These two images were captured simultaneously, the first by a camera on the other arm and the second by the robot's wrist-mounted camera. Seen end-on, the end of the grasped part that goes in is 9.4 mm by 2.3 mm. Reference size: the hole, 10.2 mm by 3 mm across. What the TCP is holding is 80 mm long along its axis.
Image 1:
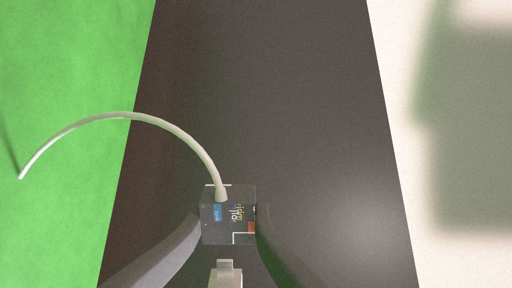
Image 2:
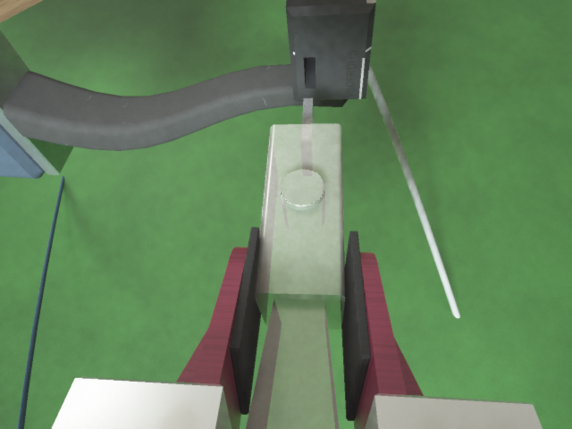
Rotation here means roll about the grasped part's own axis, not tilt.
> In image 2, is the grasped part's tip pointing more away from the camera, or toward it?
Away

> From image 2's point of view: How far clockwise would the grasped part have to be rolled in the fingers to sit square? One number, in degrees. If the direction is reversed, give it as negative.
4
